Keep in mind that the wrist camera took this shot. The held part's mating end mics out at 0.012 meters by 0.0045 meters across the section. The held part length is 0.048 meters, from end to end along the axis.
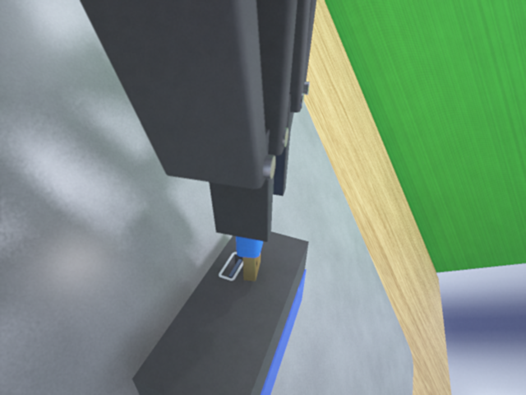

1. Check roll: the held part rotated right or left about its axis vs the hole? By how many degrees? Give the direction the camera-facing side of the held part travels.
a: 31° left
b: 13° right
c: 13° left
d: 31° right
b
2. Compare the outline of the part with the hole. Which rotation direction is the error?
Counterclockwise
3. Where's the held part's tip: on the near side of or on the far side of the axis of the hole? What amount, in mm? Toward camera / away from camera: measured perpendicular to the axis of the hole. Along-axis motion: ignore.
5.3 mm to the near side
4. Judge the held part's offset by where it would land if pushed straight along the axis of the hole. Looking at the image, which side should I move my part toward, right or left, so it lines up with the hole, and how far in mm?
Left, 7.3 mm
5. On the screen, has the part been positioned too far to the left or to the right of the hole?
It has been positioned too far to the right.
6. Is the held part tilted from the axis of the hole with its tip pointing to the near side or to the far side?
near side
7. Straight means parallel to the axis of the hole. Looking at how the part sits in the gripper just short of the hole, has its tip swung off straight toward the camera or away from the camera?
Its tip has swung 10° toward the camera.
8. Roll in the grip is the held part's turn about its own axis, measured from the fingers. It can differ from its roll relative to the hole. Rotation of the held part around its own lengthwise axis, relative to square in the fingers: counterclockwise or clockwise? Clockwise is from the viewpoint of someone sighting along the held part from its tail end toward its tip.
counterclockwise
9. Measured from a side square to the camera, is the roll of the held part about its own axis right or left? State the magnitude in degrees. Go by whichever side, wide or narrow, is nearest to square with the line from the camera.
11° left
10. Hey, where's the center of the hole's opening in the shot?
(233, 265)
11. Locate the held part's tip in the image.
(252, 270)
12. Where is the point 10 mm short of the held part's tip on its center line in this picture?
(251, 248)
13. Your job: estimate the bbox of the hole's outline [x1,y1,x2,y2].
[220, 253, 245, 279]
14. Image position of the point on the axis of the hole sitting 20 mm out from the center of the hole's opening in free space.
(231, 227)
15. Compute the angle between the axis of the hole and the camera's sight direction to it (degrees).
43
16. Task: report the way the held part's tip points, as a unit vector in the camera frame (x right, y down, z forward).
[0.01, 0.91, 0.42]
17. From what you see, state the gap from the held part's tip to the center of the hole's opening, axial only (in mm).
2.7
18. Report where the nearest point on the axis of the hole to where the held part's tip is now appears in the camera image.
(233, 260)
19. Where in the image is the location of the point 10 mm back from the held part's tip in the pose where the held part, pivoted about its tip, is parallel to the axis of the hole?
(252, 251)
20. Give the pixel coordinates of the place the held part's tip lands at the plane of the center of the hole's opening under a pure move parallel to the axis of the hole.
(252, 275)
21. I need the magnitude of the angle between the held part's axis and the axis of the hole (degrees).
10
